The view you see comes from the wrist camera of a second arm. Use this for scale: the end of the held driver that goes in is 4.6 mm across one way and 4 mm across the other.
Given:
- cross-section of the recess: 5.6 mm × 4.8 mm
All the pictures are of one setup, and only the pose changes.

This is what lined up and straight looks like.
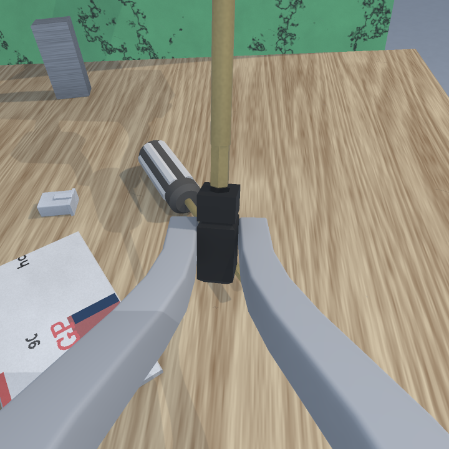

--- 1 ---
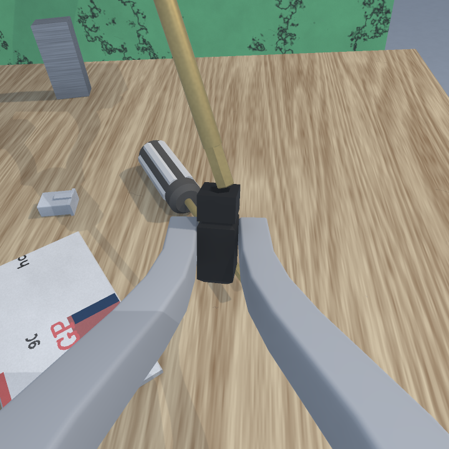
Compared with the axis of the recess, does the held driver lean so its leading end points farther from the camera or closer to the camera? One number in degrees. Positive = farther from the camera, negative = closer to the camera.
-4

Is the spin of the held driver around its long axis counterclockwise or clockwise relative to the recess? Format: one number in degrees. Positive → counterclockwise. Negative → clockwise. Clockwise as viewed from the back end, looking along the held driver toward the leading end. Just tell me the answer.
+10
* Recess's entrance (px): (219, 189)

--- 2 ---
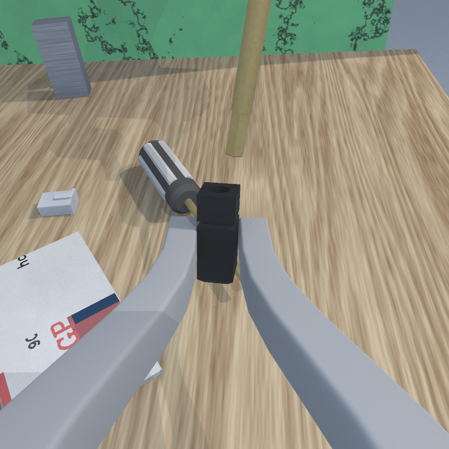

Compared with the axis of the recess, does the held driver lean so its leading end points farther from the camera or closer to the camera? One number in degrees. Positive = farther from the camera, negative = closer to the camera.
+1

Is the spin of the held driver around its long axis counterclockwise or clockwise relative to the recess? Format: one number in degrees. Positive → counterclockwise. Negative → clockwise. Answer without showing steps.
+1
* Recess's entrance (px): (219, 189)

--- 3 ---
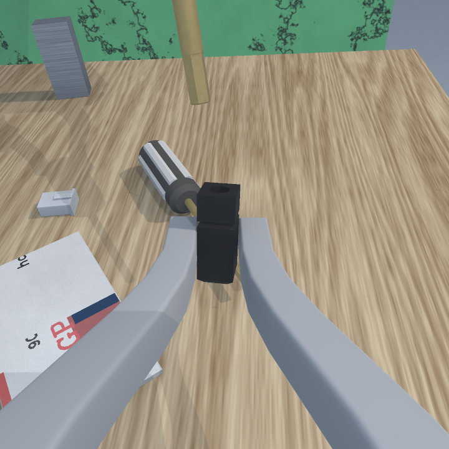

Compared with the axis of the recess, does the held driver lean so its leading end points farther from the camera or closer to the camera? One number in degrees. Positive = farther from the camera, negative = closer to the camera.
-1

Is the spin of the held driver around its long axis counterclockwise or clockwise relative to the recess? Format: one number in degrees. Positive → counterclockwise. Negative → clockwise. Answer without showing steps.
0
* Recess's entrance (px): (219, 189)

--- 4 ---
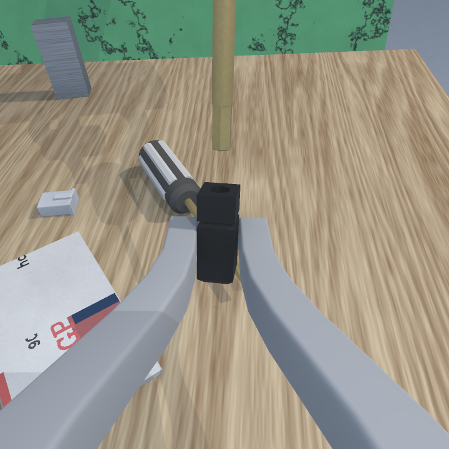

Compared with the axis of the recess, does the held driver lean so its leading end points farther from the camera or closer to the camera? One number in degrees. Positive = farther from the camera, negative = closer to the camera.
+1

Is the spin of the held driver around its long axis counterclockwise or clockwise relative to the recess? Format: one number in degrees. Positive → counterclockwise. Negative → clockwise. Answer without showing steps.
0
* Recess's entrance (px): (219, 189)

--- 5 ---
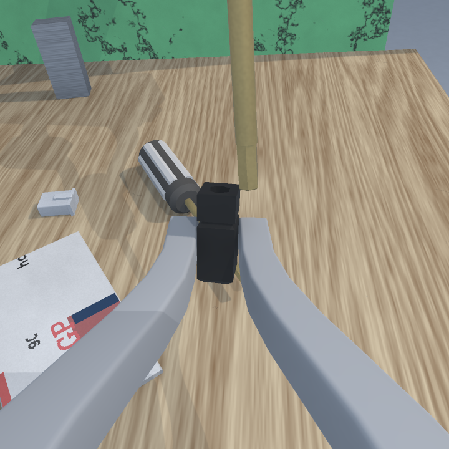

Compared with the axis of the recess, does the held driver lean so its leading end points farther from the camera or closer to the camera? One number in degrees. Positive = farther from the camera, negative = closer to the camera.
+1

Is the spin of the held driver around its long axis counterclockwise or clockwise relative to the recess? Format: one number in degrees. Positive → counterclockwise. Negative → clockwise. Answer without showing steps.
0
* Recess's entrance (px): (219, 189)

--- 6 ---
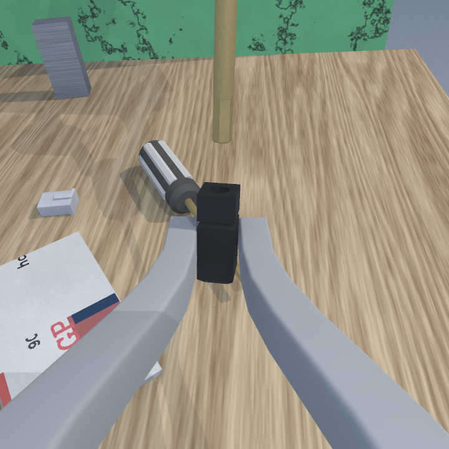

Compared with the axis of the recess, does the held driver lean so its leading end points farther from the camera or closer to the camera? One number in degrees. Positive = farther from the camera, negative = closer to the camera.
-1

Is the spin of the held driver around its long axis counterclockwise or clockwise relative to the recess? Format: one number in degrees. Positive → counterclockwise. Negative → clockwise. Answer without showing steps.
-10
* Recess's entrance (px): (219, 189)

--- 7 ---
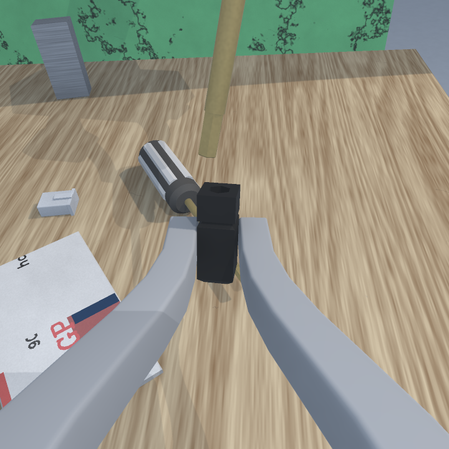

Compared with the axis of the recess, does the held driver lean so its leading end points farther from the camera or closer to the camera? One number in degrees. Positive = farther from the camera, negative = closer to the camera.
+2

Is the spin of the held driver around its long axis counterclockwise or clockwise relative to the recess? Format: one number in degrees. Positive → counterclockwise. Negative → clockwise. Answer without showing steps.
+5
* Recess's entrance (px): (219, 189)
